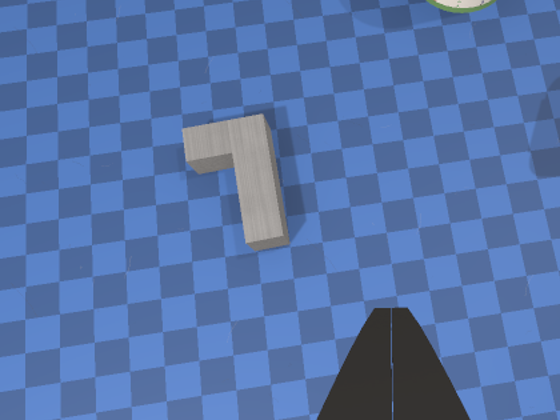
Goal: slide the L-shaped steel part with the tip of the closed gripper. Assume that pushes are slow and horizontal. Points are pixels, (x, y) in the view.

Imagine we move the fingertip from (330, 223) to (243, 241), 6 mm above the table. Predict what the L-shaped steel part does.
It slides, and turns clockwise by about 30° (seen from above).
